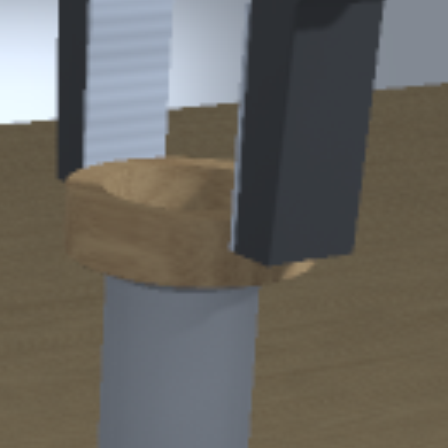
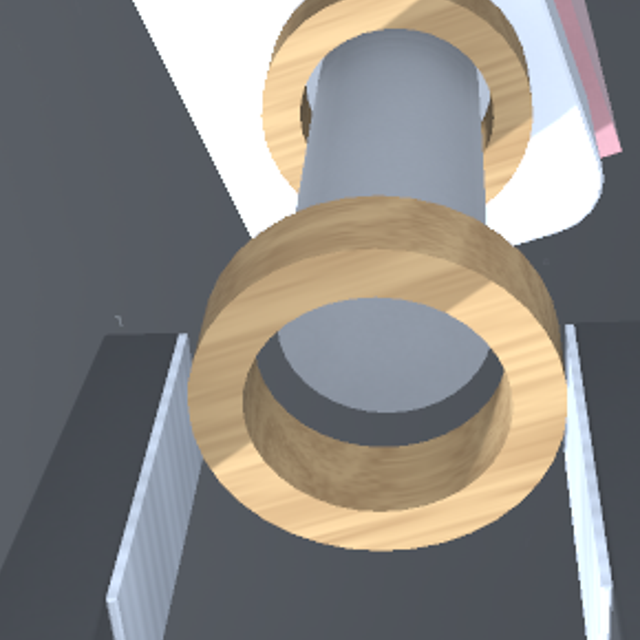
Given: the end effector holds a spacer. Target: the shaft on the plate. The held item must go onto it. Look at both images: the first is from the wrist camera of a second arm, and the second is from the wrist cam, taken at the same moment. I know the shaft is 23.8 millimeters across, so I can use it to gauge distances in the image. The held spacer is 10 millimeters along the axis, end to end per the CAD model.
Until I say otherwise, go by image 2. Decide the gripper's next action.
It's lined up and straight, so guide it straight on.
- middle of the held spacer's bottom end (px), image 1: (188, 251)
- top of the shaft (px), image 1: (182, 269)
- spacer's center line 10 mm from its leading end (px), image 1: (191, 189)
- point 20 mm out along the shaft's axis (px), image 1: (189, 144)
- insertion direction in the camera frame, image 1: [0.00, 0.95, 0.30]
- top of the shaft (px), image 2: (385, 327)
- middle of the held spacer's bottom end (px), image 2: (381, 348)
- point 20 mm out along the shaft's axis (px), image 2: (378, 447)
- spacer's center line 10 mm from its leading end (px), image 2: (378, 407)
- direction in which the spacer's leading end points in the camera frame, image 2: [0.00, -0.48, 0.88]
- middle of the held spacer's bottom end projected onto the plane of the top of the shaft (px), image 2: (382, 332)
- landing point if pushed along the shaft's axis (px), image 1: (187, 269)
